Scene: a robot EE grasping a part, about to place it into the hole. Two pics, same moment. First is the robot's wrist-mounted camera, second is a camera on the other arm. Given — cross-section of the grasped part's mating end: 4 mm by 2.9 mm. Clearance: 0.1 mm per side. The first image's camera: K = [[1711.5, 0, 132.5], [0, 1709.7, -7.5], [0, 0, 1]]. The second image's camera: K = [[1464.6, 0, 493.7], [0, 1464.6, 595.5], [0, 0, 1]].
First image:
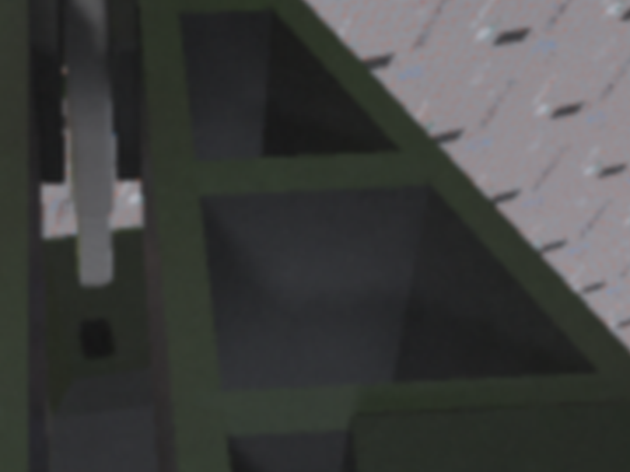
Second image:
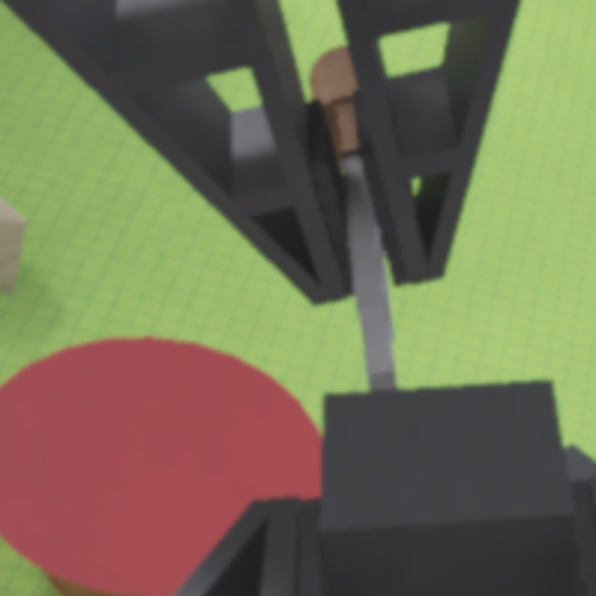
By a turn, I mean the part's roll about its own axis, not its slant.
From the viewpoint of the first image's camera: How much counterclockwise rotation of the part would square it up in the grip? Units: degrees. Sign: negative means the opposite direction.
-3

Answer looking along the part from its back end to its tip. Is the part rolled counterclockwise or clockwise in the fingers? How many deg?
counterclockwise, 3°

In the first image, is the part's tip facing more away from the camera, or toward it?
away
